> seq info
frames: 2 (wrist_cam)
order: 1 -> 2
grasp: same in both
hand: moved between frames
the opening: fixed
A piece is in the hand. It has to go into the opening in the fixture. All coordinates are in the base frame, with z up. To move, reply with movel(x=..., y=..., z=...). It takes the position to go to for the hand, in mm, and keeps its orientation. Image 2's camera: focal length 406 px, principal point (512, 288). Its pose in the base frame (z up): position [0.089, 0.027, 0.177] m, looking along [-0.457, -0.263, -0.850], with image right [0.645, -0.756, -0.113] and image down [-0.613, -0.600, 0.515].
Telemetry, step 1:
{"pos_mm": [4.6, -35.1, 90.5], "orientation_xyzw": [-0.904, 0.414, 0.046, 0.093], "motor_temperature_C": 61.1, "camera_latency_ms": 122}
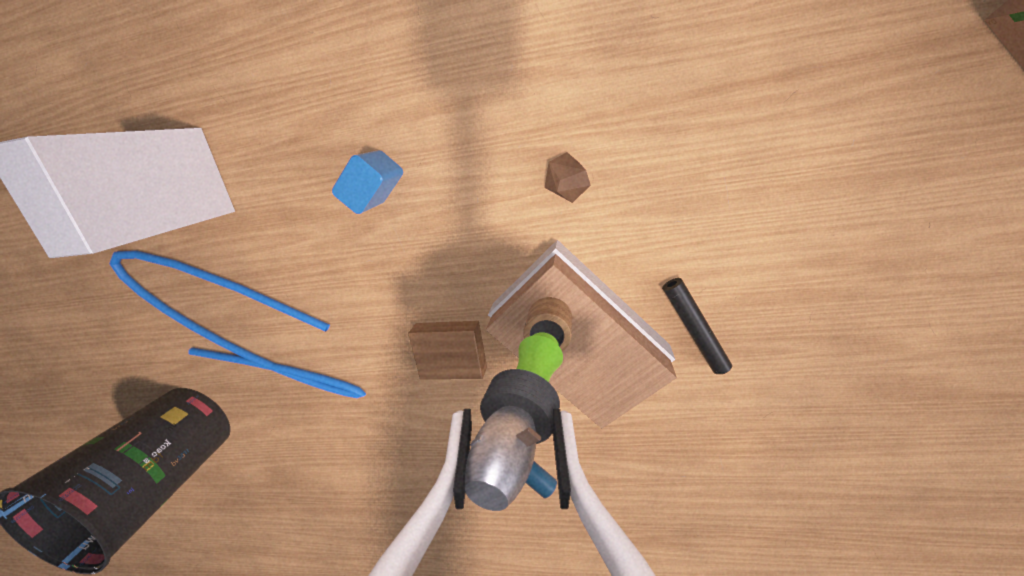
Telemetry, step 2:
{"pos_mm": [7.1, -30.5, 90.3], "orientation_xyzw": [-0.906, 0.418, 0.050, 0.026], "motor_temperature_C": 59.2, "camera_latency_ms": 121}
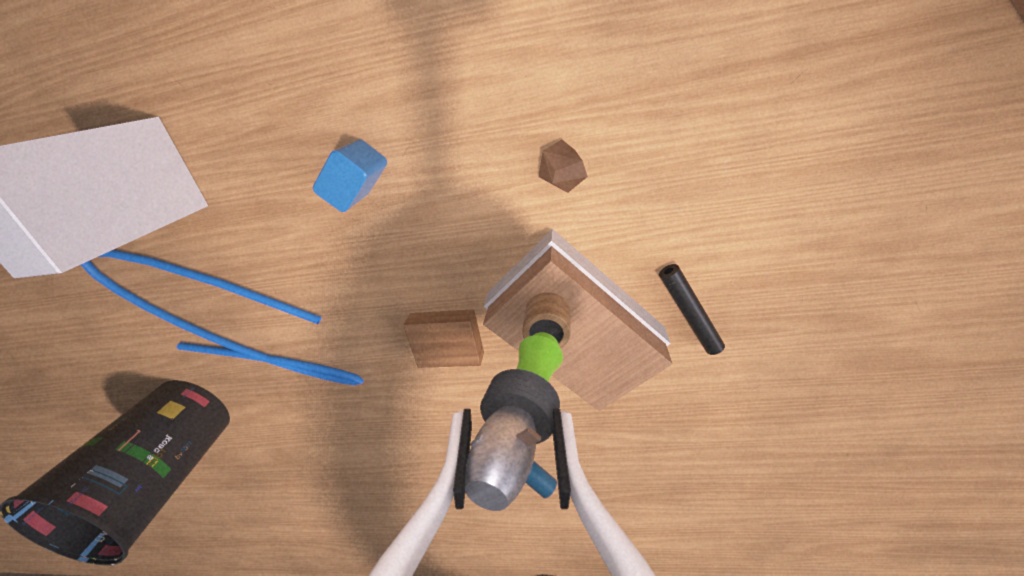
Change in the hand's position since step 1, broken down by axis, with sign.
[2.5, 4.6, -0.2]

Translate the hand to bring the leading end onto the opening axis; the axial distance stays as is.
movel(x=7.4, y=-30.9, z=90.3)

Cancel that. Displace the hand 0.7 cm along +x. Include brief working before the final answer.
Now at [7.1, -30.5, 90.3]
Move by [7.0, 0.0, 0.0]
x: 7.1 + 7.0 = 14.1
y: -30.5 + 0.0 = -30.5
z: 90.3 + 0.0 = 90.3
Final answer: movel(x=14.1, y=-30.5, z=90.3)
